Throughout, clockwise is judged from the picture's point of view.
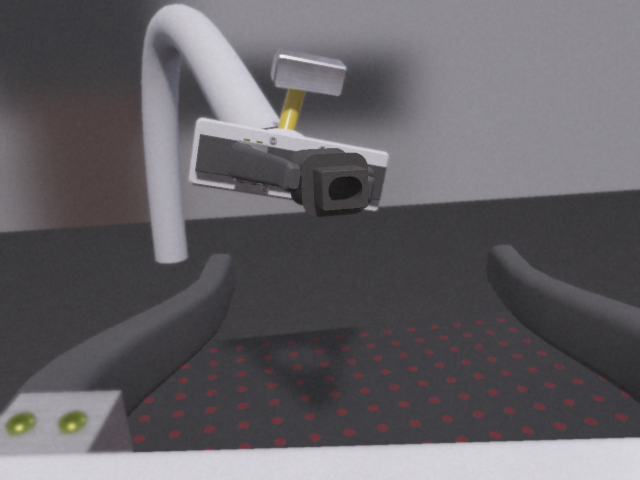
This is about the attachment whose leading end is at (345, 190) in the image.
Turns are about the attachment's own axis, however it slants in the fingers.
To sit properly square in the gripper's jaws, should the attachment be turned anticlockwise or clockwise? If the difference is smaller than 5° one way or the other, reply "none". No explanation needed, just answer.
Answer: Clockwise
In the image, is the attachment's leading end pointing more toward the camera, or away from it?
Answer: Toward
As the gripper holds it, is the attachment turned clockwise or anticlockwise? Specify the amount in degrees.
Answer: Anticlockwise, 12.8°
